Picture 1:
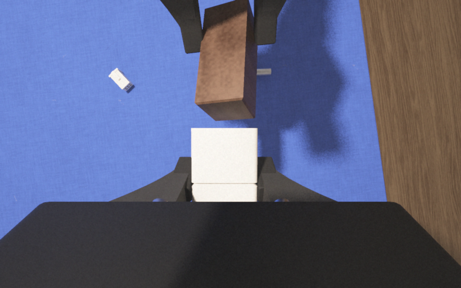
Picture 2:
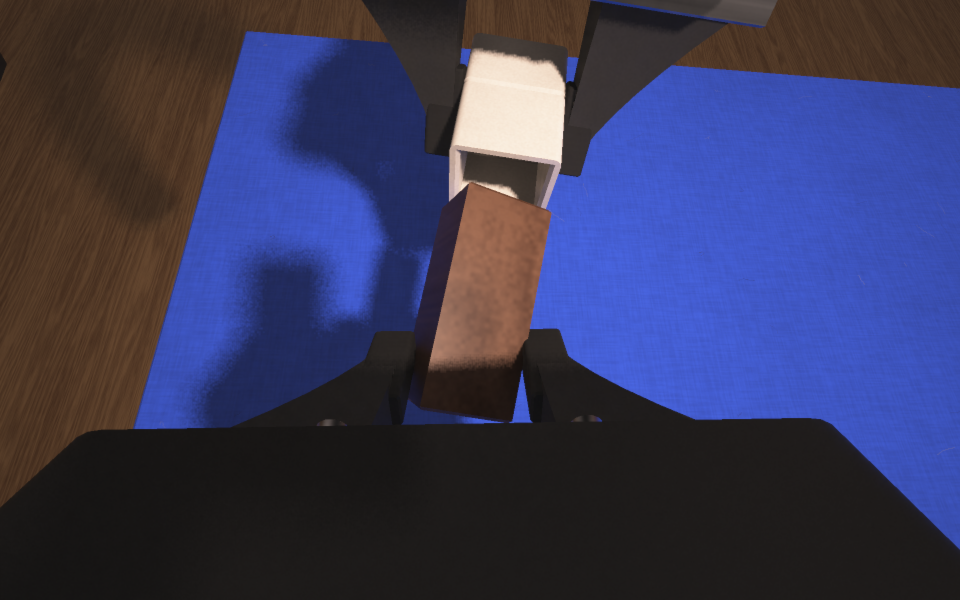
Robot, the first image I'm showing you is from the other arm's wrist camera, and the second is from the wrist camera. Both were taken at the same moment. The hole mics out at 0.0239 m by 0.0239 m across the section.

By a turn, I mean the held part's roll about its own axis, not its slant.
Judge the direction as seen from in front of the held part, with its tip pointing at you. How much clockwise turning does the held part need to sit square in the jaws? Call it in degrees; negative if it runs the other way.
22

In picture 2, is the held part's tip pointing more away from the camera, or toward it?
away
